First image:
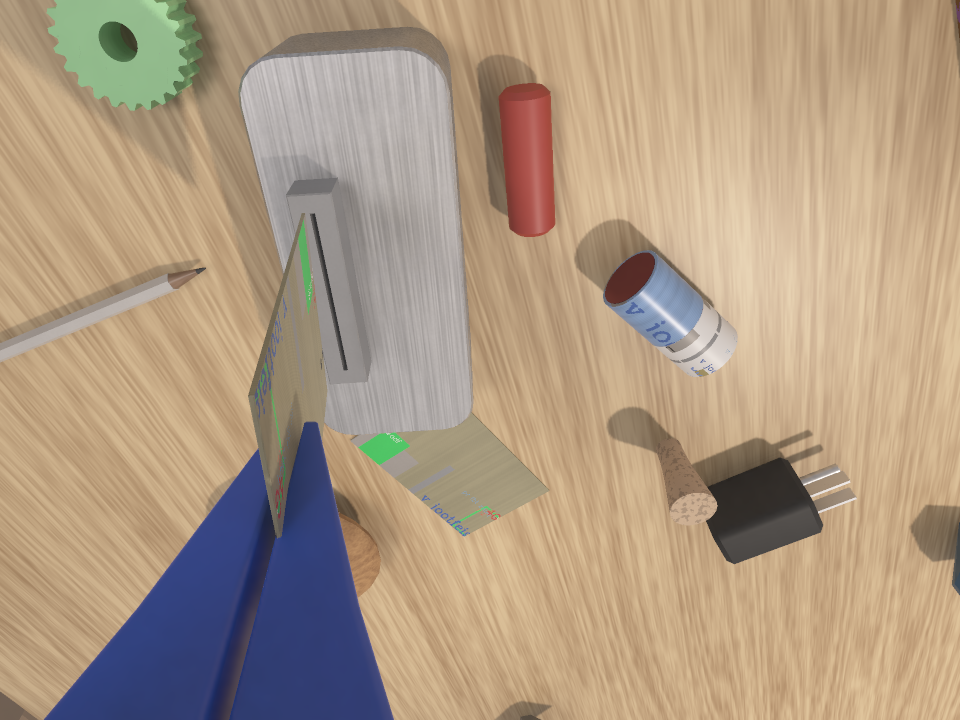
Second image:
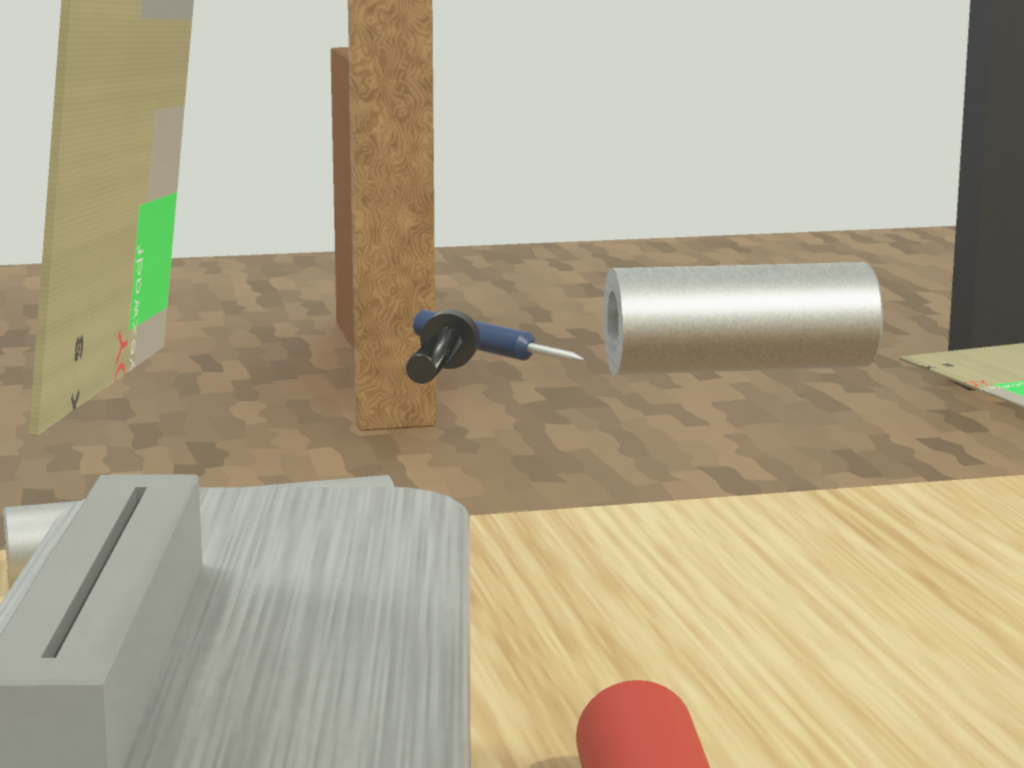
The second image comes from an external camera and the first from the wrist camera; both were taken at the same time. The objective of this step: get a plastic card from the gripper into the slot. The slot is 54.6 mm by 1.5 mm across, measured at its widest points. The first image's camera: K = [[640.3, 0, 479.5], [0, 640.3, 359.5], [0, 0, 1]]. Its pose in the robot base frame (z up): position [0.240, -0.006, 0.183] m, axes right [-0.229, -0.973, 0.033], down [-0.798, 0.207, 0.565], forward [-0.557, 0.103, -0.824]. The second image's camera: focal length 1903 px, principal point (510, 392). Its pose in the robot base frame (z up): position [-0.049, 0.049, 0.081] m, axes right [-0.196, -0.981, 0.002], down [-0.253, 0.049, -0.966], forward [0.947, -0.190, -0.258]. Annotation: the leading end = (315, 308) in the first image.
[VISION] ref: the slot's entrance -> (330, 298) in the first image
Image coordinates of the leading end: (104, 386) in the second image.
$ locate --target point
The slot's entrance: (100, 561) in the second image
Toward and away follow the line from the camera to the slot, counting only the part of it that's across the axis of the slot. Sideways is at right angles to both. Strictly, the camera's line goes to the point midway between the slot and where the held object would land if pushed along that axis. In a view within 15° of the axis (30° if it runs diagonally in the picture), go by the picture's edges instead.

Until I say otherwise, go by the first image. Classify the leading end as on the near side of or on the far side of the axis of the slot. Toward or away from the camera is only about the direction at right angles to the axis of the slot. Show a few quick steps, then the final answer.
The first image: leading end at (315, 308), slot at (330, 298)
The second image: leading end at (104, 386), slot at (100, 561)
Let g be the gap along the axis, d the offset away from the first image's camera, and s the offset to the right in the first image
s ≈ -3.0 mm
In the first image it looks 4.0 mm out along the axis: 0.51 g + 0.86 d + 0.01 s = 4.0
In the second image it looks 19.6 mm out along the axis: 0.94 g - 0.26 d - 0.21 s = 19.6
Solving: g = 18.5 mm, d = -6.3 mm
So: near side

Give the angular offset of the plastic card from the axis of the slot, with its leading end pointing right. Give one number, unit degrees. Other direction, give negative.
-4

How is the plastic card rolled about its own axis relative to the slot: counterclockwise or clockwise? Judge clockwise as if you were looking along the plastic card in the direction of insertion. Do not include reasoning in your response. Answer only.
clockwise

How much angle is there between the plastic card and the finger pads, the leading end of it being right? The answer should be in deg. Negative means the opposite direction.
-6

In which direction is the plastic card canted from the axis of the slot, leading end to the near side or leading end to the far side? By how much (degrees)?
6° to the far side

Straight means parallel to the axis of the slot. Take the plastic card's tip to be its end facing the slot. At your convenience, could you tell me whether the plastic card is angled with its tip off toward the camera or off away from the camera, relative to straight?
Away

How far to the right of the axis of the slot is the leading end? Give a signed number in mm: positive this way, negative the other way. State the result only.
-3.0

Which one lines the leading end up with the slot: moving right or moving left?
right
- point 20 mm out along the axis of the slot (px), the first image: (319, 332)
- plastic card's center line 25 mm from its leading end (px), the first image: (308, 352)
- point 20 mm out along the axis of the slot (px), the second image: (90, 388)
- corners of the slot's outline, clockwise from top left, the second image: (134, 489), (146, 489), (57, 654), (42, 654)
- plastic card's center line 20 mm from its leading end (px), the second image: (119, 210)
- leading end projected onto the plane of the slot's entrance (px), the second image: (113, 541)
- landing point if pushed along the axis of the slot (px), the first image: (326, 277)

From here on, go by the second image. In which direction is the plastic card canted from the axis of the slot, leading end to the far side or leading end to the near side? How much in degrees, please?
2° to the near side

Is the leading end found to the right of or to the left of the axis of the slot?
right

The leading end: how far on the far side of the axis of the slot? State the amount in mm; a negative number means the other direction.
6.8
